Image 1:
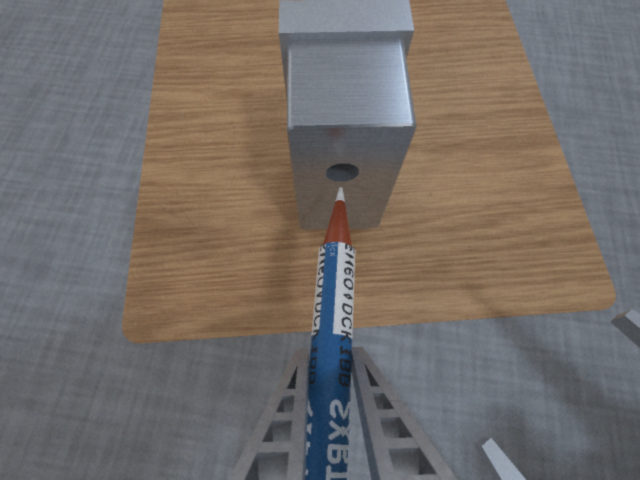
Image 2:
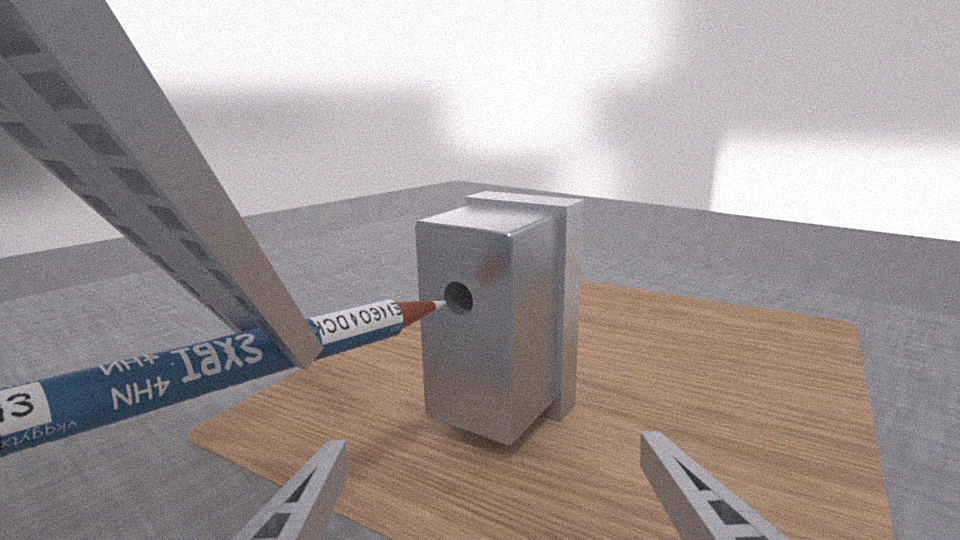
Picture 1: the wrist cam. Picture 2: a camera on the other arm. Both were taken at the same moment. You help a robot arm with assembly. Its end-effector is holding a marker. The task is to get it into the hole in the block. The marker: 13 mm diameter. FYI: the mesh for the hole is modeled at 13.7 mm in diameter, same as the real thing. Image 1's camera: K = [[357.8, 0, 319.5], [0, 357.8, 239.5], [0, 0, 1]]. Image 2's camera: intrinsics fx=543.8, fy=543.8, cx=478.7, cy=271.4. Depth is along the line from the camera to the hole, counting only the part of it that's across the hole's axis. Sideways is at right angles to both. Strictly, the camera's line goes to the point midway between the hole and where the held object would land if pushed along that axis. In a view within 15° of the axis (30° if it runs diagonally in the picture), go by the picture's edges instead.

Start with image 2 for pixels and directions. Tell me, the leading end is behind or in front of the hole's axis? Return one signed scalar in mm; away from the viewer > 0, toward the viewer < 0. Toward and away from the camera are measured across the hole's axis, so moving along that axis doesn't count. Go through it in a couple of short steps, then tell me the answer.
Image 2: leading end at (444, 302), hole at (458, 298)
Image 1: leading end at (340, 188), hole at (342, 172)
Let g be the gap along the axis, d the offset away from image 2's camera, and s the offset downward in image 2
s ≈ -1.0 mm
In image 2 it looks 5.2 mm out along the axis: 0.65 g + 0.76 d = 5.2
In image 1 it looks -0.9 mm across the axis (right is positive): -0.89 d + 0.46 s = -0.9
Solving: g = 7.4 mm, d = 0.5 mm
=> 0.5
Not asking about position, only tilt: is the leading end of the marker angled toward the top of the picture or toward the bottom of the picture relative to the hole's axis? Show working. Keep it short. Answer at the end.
Leading end at (444, 302)
50 mm back along its center line: (333, 333)
If it were straight, that would be at (345, 355)
The difference has a component of 25.5 px toward the top of the picture
At about 3.33 px/mm, that's 25.5 / 3.33 = 7.7 mm
Its rear end leans asin(7.7 / 50) = 9° that way, so its leading end points toward the bottom of the picture
=> down
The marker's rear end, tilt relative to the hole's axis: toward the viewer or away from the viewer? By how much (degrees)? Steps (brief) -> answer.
If it were straight, the marker would be seen about 42° from end-on
It's seen about 44° from end-on
Its rear end leans 44 - 42 = 2° away from the viewer, so its leading end points toward the viewer
=> away, 2°
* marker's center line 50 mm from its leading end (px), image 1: (333, 312)
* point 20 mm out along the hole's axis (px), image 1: (344, 218)
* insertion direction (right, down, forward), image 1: [-0.03, -0.93, 0.36]
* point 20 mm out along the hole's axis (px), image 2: (425, 316)
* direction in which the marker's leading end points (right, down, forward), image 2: [0.62, -0.14, 0.77]
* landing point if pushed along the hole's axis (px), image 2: (456, 296)
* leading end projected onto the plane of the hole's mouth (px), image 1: (339, 172)
